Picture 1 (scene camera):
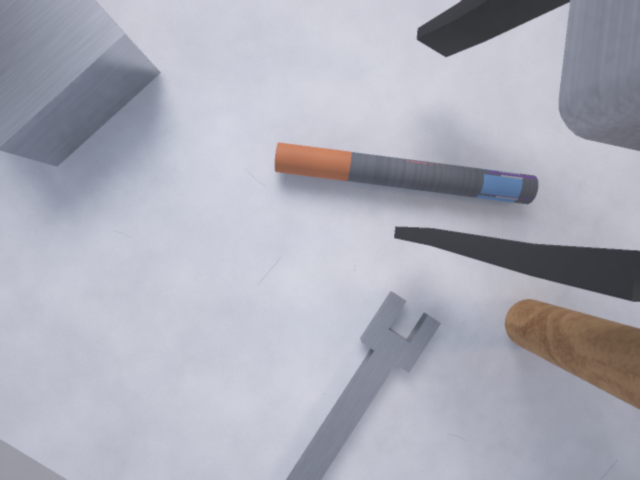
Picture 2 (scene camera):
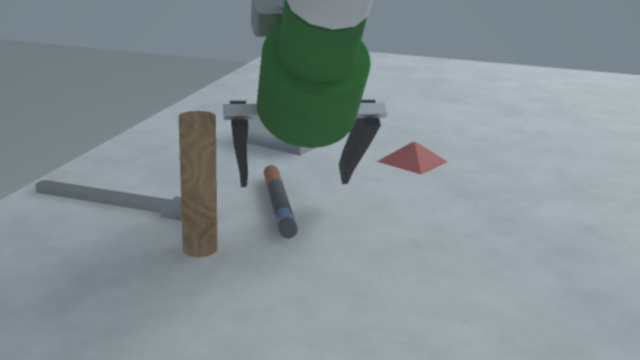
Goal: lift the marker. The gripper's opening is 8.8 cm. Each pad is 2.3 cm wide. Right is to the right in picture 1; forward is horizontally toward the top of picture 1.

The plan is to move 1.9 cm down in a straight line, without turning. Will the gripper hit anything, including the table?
No.
